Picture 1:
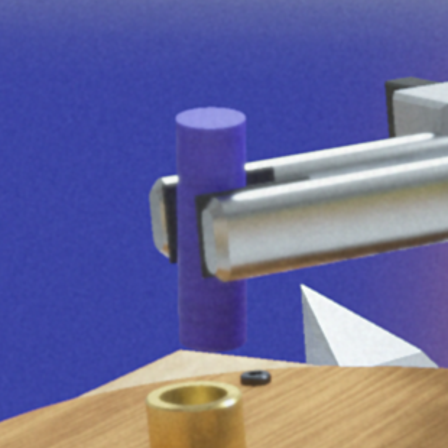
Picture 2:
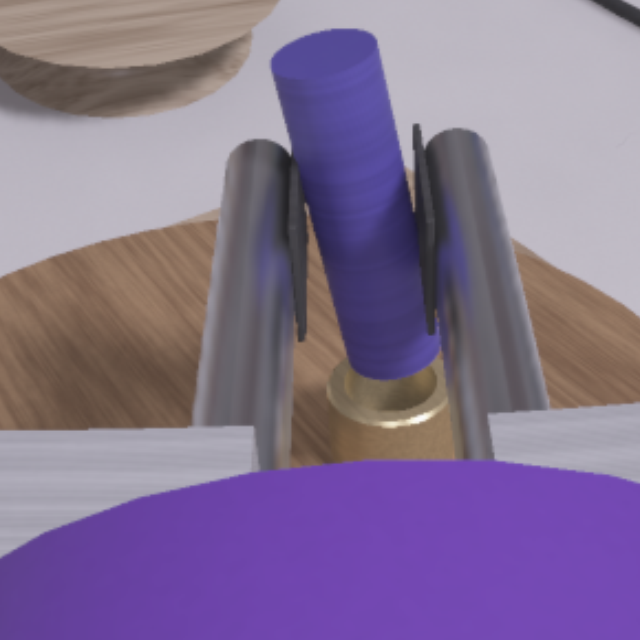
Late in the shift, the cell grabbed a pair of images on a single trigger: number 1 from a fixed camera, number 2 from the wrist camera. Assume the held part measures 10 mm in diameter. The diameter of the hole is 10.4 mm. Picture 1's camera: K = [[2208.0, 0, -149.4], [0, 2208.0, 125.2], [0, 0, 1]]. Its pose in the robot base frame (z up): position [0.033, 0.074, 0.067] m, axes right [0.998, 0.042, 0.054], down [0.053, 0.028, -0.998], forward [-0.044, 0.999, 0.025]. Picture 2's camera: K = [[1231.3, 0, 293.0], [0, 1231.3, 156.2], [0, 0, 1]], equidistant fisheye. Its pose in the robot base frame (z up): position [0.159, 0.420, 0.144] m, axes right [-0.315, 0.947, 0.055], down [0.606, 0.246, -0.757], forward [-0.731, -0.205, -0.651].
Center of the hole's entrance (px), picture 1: [193, 394]
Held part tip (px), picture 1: [212, 339]
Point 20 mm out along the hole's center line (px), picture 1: [180, 265]
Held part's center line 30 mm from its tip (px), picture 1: [210, 149]
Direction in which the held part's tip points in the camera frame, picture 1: [0.06, 0.95, 0.30]
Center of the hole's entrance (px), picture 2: [390, 381]
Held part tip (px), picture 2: [394, 348]
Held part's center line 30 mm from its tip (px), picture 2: [334, 98]
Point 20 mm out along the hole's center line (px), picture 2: [385, 229]
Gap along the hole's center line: 8 mm
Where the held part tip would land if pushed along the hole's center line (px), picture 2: [396, 405]
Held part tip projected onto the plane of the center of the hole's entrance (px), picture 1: [217, 389]
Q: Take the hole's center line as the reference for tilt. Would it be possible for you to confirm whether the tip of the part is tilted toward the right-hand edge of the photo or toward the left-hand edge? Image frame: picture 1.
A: It is tilted toward the left-hand edge.
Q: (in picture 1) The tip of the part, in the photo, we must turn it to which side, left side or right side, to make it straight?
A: right
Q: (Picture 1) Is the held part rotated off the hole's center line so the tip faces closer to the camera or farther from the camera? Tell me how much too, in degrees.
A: Farther, 8°
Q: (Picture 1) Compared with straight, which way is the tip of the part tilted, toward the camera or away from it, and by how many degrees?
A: Away from the camera, 8°
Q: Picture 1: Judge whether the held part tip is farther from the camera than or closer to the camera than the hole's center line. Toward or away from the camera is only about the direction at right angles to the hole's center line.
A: Farther
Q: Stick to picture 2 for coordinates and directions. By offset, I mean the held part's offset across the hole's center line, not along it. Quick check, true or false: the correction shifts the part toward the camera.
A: False
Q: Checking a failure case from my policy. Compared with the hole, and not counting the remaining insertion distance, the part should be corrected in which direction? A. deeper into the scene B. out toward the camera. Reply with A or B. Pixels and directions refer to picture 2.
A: A
